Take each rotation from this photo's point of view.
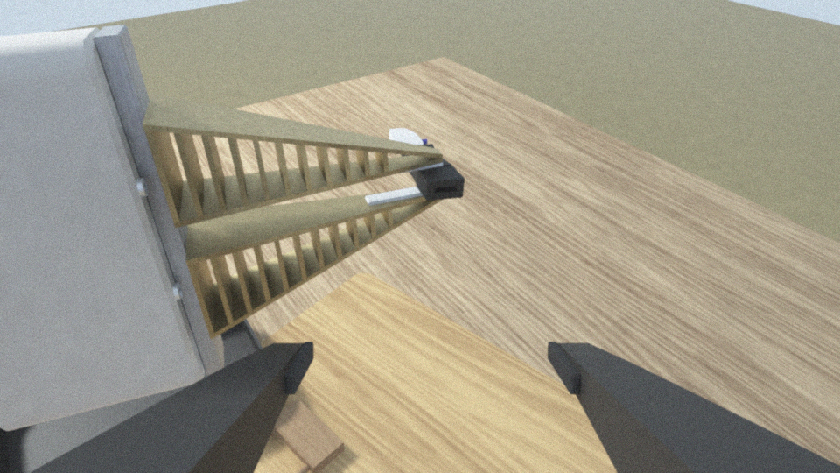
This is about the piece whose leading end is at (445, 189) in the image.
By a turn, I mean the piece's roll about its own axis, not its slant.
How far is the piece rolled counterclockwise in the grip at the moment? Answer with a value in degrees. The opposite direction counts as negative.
-6
